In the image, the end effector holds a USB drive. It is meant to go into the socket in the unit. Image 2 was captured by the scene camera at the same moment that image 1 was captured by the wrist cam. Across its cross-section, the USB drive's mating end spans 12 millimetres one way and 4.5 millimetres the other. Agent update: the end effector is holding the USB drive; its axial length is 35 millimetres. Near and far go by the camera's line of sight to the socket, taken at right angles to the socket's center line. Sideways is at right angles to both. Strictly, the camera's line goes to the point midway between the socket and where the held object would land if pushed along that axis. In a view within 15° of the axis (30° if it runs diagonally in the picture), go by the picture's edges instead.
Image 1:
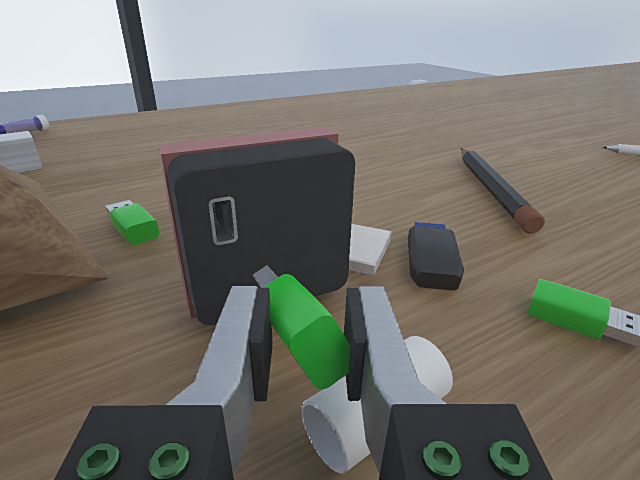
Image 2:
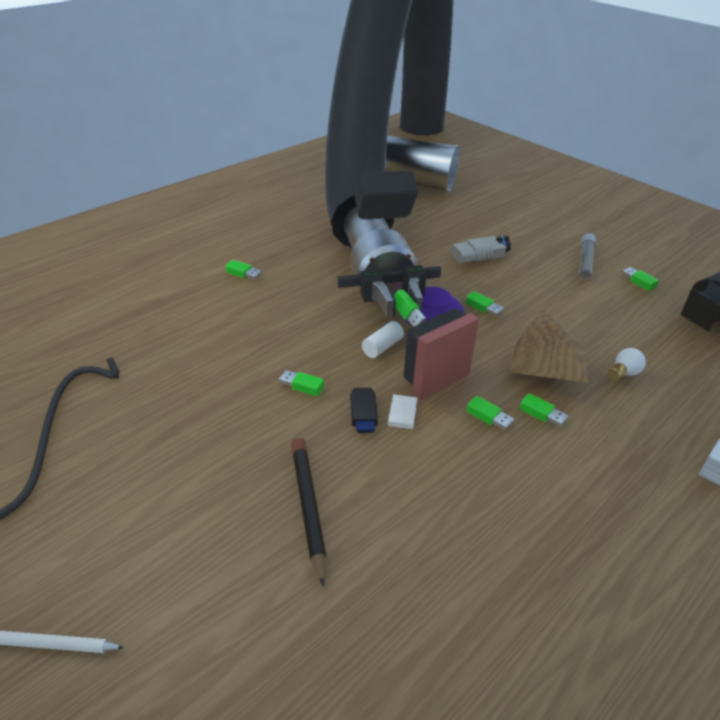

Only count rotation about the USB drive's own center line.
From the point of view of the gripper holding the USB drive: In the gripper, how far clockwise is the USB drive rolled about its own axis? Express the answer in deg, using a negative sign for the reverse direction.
-29

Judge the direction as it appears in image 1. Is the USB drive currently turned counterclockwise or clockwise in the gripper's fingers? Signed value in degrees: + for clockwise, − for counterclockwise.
-29
